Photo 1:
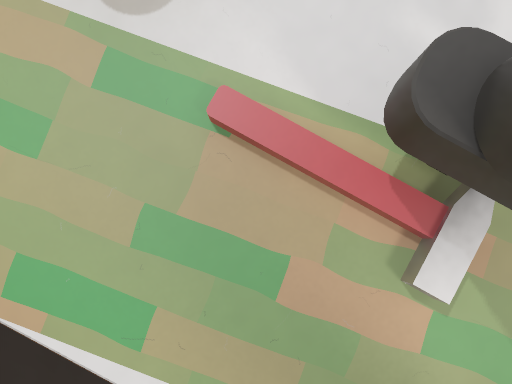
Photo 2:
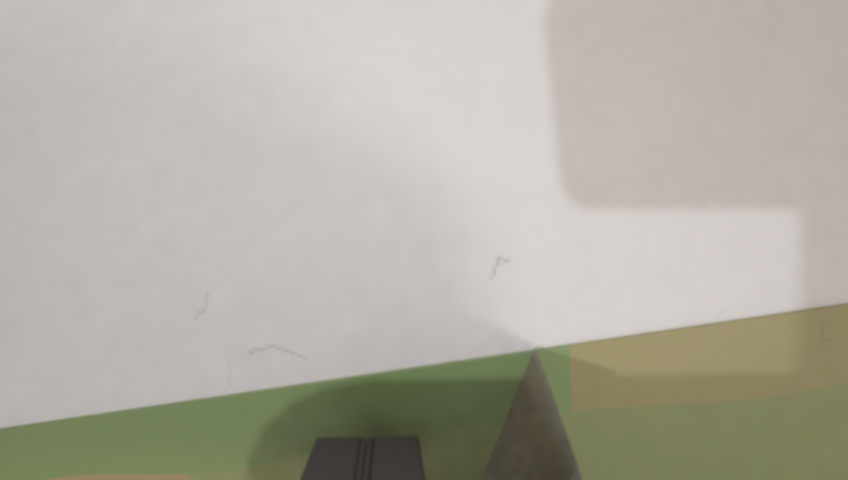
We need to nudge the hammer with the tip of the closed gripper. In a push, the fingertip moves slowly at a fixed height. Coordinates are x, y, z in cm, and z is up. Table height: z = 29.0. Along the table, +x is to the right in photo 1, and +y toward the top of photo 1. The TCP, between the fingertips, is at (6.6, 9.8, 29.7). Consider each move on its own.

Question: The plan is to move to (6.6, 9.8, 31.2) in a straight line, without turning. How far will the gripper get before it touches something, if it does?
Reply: All the way

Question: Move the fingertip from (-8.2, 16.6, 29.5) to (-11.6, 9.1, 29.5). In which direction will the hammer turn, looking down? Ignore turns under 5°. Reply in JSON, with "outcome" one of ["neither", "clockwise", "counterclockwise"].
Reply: {"outcome": "counterclockwise"}

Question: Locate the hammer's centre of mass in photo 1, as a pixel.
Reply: (438, 229)

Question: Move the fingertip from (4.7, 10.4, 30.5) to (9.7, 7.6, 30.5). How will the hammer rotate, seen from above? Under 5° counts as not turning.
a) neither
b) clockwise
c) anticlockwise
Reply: b

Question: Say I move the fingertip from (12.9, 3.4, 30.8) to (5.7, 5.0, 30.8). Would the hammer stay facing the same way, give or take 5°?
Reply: Yes.

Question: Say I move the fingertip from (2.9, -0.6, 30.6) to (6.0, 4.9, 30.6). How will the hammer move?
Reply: It slides along with almost no turn.

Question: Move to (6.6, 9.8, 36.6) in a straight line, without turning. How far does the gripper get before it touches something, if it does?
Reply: All the way

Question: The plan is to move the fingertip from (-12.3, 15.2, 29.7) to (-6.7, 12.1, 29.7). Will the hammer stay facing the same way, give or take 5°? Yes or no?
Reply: Yes

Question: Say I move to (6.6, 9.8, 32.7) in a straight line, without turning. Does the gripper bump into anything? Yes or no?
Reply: No
